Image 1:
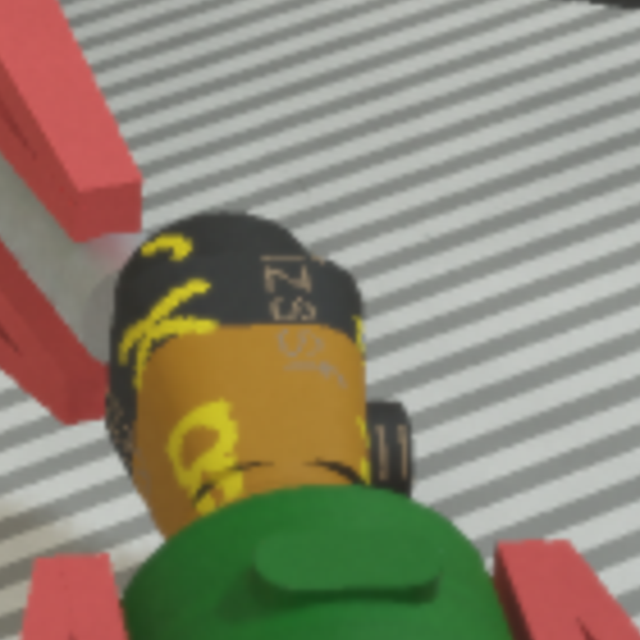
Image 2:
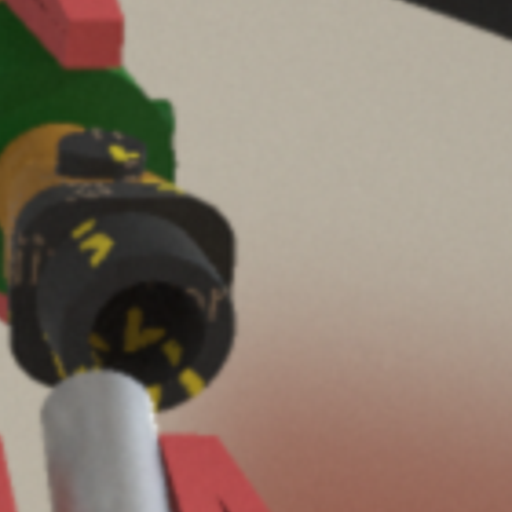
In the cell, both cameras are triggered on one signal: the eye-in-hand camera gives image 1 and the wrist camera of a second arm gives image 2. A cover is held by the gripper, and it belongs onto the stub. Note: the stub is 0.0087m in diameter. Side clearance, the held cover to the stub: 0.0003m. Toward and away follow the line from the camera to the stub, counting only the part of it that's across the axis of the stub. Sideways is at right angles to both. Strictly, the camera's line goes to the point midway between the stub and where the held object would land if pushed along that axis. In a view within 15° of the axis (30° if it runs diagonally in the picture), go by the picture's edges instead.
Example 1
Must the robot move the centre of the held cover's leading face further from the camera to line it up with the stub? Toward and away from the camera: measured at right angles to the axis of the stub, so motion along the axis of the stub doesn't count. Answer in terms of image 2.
yes

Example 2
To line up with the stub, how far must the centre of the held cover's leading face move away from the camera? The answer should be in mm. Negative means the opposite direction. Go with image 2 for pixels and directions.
2

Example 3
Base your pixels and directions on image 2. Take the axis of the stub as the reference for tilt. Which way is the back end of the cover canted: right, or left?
It's canted left.

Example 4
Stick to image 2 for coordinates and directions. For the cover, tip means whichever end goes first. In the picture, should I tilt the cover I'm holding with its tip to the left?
Yes

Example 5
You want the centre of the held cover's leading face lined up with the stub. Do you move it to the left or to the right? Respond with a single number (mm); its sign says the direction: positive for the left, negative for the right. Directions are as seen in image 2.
5

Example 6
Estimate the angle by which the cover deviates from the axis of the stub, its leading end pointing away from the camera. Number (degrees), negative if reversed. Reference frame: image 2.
-13

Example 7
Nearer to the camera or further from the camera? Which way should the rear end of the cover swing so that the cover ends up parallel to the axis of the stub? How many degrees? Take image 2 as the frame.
nearer, 13°
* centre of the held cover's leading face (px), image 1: (214, 293)
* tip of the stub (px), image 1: (135, 315)
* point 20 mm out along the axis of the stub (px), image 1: (248, 452)
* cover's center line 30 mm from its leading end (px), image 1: (284, 568)
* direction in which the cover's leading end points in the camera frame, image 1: [-0.04, -0.62, 0.79]
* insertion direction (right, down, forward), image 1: [-0.30, -0.50, 0.81]
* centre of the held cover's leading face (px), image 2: (147, 335)
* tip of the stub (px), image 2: (95, 413)
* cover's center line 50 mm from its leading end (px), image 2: (22, 135)
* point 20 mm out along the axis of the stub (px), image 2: (74, 262)
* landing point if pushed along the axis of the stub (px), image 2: (156, 381)
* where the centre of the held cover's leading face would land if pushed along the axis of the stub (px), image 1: (181, 256)
